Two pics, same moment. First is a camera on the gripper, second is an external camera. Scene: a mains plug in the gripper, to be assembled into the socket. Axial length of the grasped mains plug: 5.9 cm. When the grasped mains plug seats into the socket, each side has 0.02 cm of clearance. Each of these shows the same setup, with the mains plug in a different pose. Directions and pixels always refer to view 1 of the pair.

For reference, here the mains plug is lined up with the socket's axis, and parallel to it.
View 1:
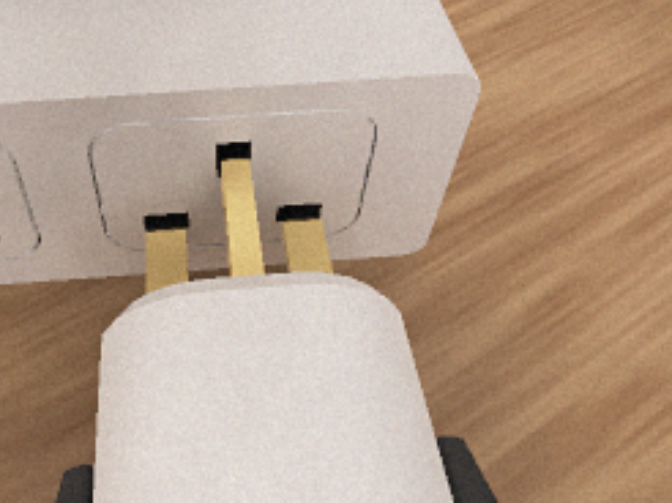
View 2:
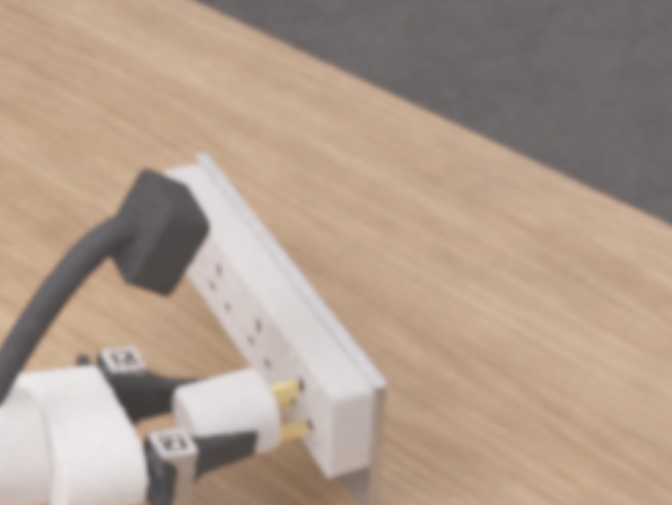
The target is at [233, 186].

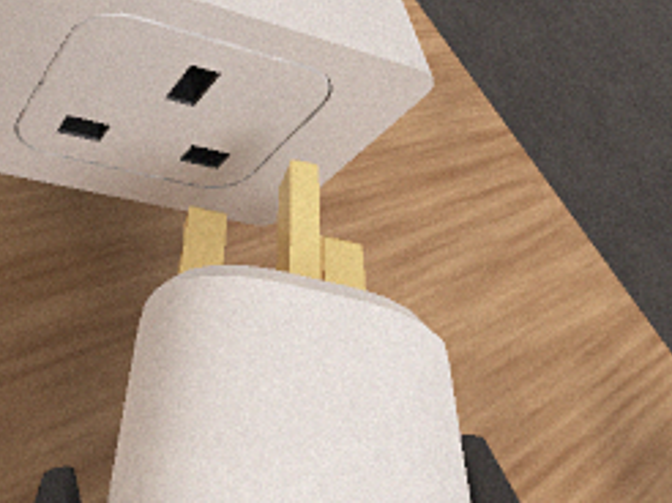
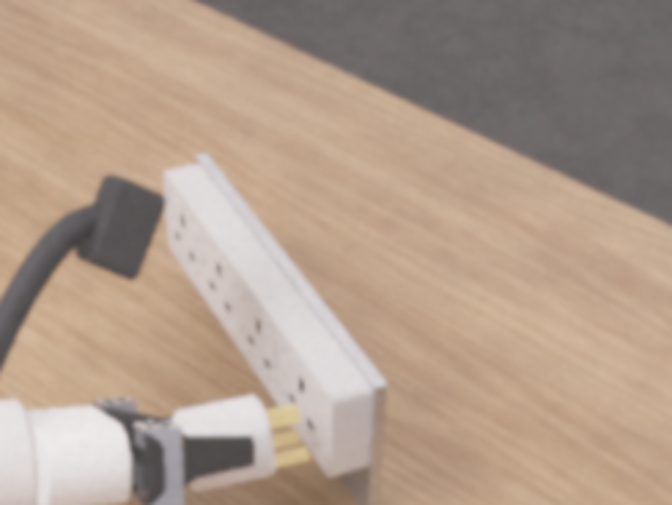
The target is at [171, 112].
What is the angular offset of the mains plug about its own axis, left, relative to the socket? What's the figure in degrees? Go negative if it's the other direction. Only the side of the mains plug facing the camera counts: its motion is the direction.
18

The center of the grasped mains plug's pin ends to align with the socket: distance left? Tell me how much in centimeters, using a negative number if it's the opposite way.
1.7

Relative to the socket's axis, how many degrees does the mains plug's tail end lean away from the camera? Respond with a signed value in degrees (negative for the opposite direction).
-2
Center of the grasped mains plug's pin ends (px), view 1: [286, 199]

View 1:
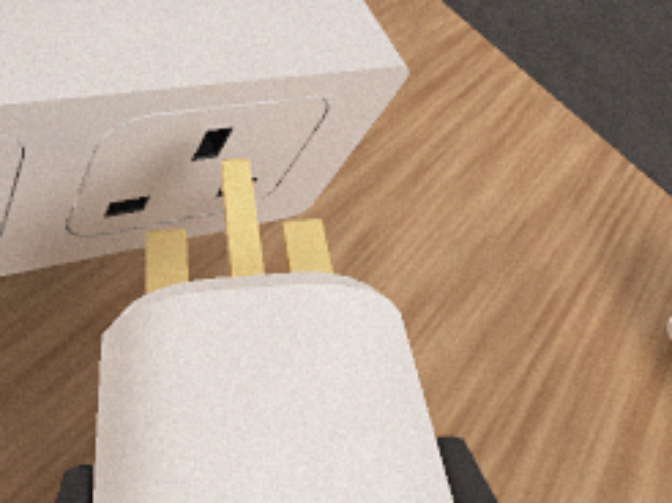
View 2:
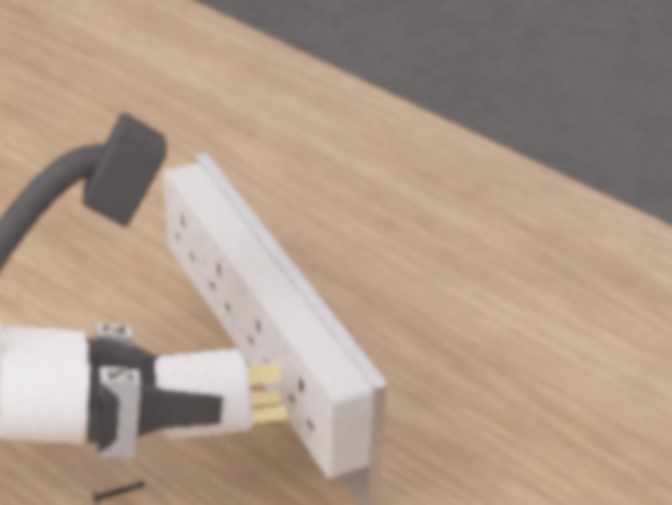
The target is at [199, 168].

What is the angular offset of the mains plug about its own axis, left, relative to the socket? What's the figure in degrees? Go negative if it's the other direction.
19

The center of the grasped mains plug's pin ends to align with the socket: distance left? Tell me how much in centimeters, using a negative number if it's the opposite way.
0.4

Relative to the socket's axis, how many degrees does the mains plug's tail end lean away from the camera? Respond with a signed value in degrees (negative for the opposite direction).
-7
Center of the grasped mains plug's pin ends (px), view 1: [234, 198]

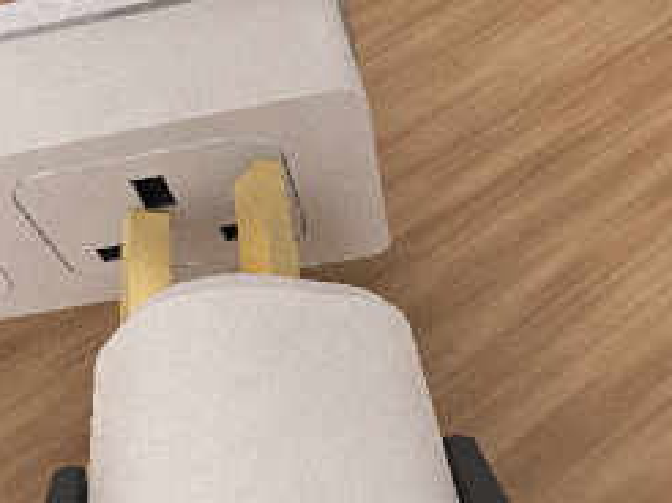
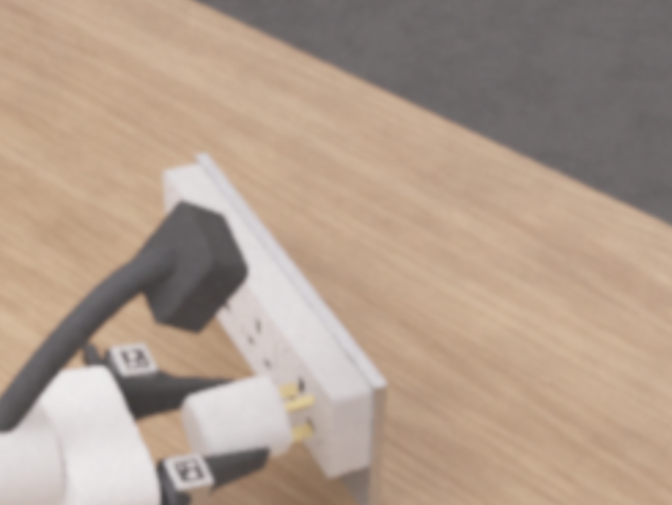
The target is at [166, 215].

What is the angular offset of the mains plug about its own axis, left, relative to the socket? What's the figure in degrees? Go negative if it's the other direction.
-37

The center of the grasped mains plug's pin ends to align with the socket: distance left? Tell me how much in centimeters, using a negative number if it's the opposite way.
1.1

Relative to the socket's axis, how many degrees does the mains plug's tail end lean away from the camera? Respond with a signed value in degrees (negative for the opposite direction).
1
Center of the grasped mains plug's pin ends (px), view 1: [234, 195]
